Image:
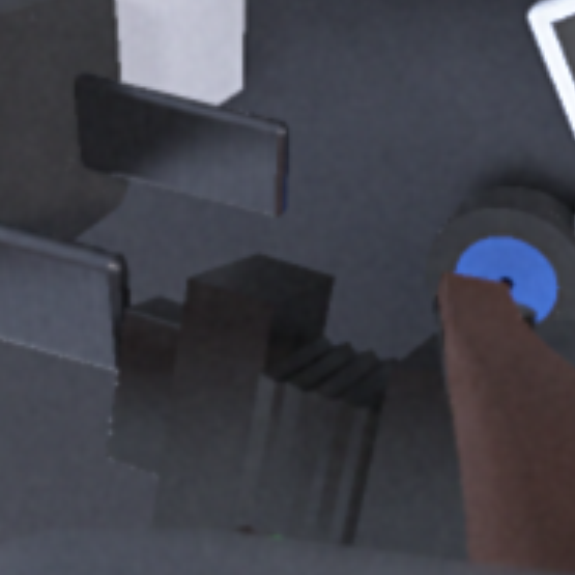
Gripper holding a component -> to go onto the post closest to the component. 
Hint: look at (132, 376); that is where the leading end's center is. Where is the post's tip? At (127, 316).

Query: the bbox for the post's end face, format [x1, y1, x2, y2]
[118, 260, 135, 368]
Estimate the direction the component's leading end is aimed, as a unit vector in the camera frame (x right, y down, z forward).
[-0.95, -0.28, 0.17]
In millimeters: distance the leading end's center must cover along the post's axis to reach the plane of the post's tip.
1.2 mm
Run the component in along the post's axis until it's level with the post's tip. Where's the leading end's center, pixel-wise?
(125, 374)
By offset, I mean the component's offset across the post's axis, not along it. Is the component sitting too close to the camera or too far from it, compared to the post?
Too far
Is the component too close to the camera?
No.
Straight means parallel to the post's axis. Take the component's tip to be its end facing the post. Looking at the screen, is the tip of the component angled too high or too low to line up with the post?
Too high
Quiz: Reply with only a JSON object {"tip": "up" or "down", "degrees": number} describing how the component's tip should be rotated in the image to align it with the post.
{"tip": "down", "degrees": 3}
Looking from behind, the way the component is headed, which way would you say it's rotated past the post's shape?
Clockwise.
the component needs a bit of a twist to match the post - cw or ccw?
ccw
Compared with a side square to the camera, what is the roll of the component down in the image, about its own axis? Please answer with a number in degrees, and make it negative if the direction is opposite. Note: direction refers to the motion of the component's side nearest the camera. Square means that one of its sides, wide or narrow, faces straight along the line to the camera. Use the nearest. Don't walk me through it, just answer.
28
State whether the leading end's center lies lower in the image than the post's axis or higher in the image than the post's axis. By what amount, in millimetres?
Lower, 8.8 mm
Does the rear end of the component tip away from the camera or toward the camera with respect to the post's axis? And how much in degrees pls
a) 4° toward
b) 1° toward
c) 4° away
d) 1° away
a
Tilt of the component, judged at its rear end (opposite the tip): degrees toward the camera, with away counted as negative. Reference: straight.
4°
